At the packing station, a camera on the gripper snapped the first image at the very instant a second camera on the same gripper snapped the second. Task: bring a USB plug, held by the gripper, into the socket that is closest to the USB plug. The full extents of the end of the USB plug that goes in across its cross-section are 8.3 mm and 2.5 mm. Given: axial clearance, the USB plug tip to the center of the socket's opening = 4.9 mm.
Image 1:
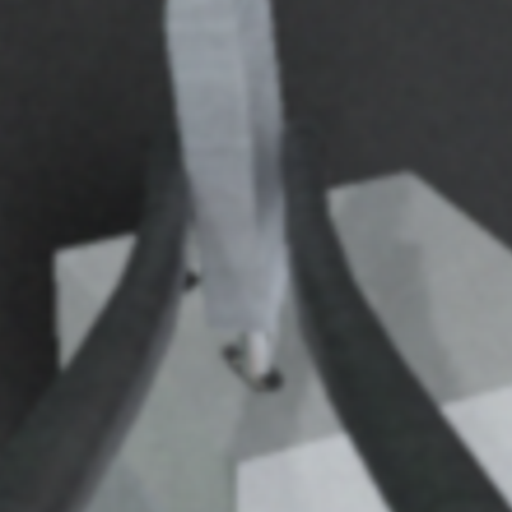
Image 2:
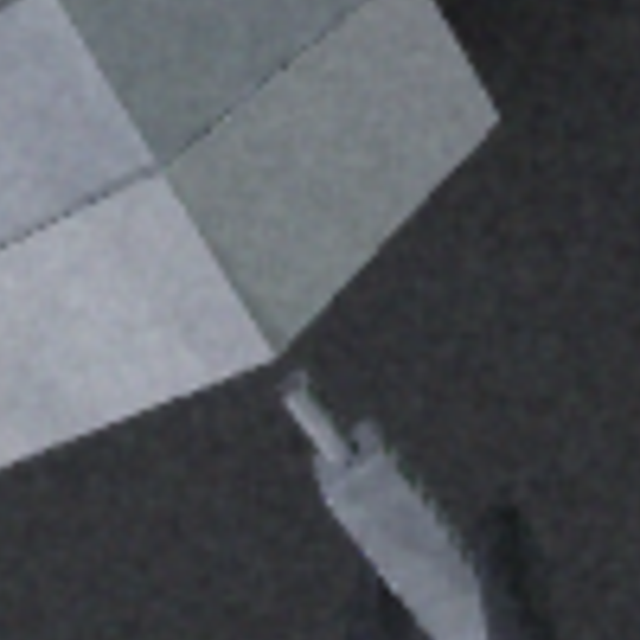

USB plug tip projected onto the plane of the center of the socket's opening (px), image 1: [262, 396]
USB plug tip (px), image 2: [292, 382]

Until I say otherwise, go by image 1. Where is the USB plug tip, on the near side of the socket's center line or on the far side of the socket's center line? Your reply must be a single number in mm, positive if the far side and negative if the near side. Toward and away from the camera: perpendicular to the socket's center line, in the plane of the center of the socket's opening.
-5

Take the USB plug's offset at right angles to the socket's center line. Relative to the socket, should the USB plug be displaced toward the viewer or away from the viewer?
Away from the viewer
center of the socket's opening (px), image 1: [252, 367]
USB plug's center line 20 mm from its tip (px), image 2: [443, 582]
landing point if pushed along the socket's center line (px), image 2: [259, 328]
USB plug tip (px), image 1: [262, 351]
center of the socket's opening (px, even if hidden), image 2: [274, 304]

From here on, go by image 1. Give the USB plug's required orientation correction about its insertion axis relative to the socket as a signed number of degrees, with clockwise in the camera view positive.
-37°

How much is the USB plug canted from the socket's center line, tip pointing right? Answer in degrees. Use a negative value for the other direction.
+6

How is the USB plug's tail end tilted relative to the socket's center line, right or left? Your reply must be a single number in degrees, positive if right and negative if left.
-6
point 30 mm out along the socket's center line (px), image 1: [253, 88]
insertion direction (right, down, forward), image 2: [-0.49, -0.81, -0.33]
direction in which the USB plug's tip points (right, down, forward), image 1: [0.11, 0.88, 0.47]
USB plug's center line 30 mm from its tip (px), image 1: [226, 72]

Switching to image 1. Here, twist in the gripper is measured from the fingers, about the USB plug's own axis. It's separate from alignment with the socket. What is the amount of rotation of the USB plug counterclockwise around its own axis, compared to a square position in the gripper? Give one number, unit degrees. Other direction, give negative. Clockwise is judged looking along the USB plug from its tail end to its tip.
-10
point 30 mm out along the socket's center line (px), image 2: [460, 609]
